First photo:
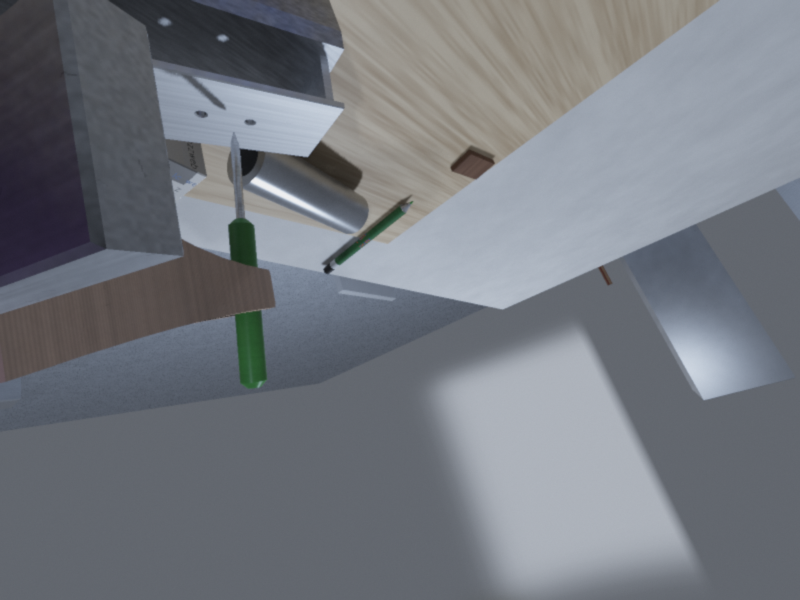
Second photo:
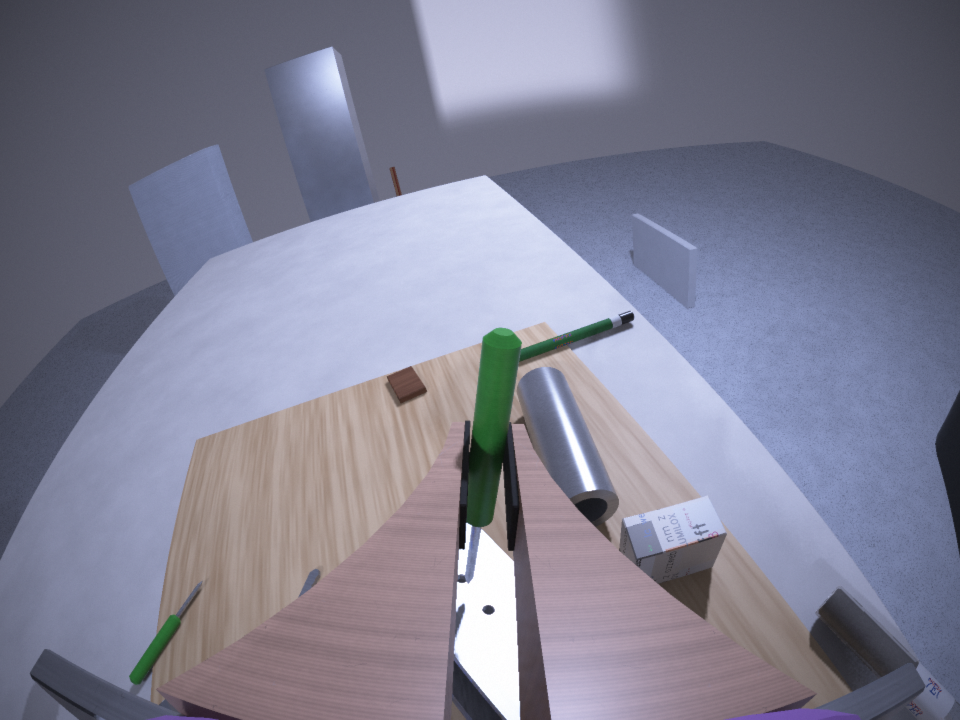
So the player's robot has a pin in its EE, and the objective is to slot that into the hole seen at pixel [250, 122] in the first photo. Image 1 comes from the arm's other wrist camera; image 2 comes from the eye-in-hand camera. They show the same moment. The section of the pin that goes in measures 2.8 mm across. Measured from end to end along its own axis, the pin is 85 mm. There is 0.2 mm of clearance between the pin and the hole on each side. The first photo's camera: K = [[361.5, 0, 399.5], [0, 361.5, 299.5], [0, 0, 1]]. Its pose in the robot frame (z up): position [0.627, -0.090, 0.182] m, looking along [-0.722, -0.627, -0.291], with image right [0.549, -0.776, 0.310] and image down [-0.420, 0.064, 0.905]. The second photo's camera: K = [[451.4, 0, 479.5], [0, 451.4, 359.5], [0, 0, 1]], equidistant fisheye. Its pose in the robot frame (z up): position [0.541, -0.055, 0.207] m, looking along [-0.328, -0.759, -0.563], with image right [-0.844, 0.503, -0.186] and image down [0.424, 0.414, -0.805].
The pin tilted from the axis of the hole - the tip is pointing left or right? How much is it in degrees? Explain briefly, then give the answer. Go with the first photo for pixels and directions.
Tip at (233,132)
50 mm back along its center line: (245,279)
If it were straight, that would be at (253,278)
The difference has a component of 7.9 px left
At about 3.27 px/mm, that's 7.9 / 3.27 = 2.4 mm
Its back end leans asin(2.4 / 50) = 3° that way, so its tip points right
Final answer: 3 degrees right
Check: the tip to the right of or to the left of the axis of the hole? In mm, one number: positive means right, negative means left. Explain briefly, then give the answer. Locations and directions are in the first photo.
Tip at (233,132), hole at (250,122)
Gap along the axis ≈ 5.7 mm
Pushed straight in, it lands at (231,116)
Its miss has a component of 17.9 px left
Scale that way ≈ 3.14 px/mm
Offset = 17.9 / 3.14 = 5.7 mm
Final answer: -5.7
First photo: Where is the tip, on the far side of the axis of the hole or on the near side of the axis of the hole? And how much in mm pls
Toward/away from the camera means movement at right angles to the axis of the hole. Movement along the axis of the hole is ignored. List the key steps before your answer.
The first photo: tip at (233,132), hole at (250,122)
The second photo: tip at (468,583), hole at (461,578)
Let g be the gap along the axis, d the offset away from the first photo's camera, and s the offset to the right in the first photo
s ≈ -5.7 mm
In the first photo it looks 3.1 mm out along the axis: 0.87 g + 0.5 d + 0.01 s = 3.1
In the second photo it looks 2.1 mm across the axis (right is positive): 0.64 d - 0.77 s = 2.1
Solving: g = 5.7 mm, d = -3.6 mm
Final answer: 3.6 mm to the near side
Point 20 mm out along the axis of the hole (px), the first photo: (257,177)
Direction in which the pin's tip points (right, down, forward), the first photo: [-0.11, -0.99, 0.06]
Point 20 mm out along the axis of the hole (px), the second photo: (464,539)
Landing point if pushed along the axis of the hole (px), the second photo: (467,594)
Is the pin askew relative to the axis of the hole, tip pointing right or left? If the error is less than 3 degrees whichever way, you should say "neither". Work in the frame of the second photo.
neither
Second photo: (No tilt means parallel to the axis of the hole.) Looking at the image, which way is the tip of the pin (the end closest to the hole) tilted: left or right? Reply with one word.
left
